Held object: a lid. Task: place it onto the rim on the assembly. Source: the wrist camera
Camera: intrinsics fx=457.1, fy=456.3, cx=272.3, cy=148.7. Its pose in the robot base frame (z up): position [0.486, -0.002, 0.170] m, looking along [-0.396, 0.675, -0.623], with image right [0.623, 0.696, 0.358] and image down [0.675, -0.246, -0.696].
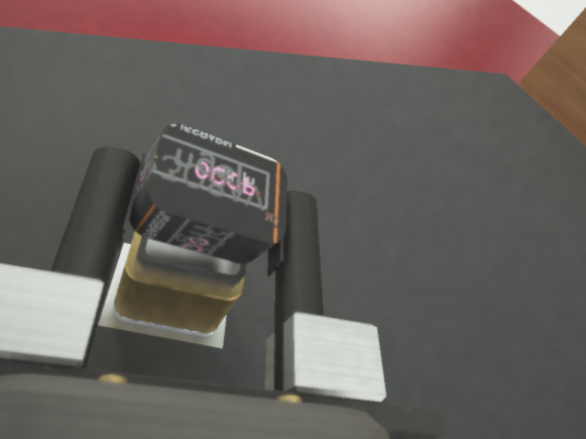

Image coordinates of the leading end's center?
(201, 208)
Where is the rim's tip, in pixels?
(197, 238)
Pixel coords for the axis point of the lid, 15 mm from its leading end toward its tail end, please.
(221, 185)
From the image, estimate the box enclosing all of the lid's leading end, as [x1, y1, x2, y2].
[123, 148, 262, 269]
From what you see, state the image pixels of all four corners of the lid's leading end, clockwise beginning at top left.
(146, 148), (262, 189), (256, 269), (123, 232)
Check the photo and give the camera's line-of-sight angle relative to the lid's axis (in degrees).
35°
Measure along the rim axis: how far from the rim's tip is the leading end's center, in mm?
16.7 mm
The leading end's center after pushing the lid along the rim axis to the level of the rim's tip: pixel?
(188, 236)
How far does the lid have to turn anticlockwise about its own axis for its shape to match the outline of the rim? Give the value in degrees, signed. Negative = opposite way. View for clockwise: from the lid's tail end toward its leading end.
-3
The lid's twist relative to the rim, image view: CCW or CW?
CCW
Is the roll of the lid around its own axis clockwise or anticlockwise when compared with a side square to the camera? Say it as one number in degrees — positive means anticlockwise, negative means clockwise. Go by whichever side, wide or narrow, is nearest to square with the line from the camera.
28
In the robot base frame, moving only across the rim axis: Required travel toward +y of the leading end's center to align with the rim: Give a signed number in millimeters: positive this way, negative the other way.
2.1
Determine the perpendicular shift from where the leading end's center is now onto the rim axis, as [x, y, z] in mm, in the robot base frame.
[2.3, 2.1, 0.0]
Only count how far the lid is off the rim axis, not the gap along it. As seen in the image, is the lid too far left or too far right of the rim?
Too far left
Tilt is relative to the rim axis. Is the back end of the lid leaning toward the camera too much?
Yes
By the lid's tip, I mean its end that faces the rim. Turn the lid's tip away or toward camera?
toward
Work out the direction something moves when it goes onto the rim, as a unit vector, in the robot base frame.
[-0.05, 0.05, -1.00]
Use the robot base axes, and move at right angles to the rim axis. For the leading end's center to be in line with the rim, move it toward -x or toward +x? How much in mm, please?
+x, 2.3 mm
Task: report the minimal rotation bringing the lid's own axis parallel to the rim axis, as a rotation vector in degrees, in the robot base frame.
[3, -10, -1]
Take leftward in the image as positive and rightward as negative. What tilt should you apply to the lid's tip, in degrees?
-10°
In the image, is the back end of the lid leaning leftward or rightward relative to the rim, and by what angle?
Rightward, 10°
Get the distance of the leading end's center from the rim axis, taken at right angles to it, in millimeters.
3.1 mm
